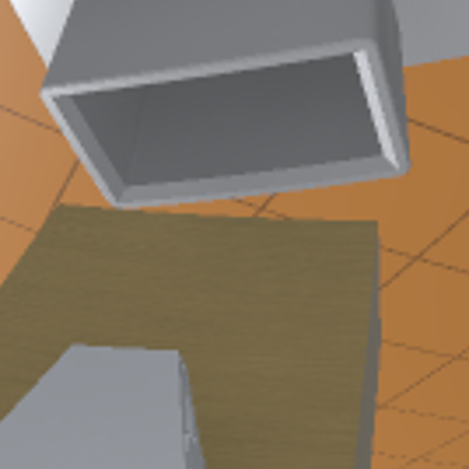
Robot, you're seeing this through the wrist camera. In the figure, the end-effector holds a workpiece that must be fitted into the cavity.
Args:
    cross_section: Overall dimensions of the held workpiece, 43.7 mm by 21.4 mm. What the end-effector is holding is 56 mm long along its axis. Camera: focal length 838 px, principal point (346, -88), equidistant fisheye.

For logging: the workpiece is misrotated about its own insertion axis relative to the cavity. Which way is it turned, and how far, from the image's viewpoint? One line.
clockwise 10 degrees

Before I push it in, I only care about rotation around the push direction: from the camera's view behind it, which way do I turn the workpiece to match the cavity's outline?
Counterclockwise

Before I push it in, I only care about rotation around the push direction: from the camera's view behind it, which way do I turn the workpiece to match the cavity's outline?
Counterclockwise

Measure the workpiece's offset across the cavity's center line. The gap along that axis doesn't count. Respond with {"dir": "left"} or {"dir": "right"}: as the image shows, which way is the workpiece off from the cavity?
{"dir": "right"}

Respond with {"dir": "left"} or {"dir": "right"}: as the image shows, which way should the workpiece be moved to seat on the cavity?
{"dir": "left"}

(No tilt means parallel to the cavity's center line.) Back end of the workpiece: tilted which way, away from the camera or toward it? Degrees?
Toward the camera, 19°

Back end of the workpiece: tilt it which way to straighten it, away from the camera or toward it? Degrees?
Away from the camera, 19°

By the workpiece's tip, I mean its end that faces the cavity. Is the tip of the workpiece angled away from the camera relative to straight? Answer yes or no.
yes

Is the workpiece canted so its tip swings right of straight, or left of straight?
Right
